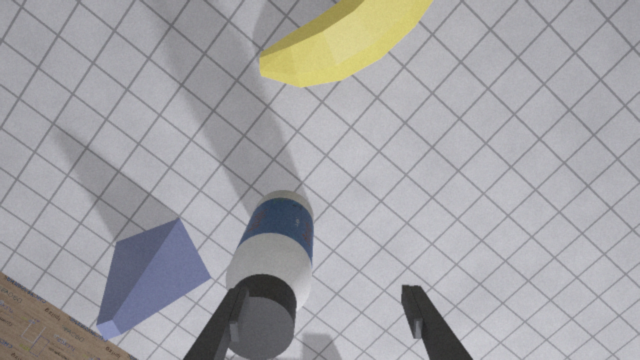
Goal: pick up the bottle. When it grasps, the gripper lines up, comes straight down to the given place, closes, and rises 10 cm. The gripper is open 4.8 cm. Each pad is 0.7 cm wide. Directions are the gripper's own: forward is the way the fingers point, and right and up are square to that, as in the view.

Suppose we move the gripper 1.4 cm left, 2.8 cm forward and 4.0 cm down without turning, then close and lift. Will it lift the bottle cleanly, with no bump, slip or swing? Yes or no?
No
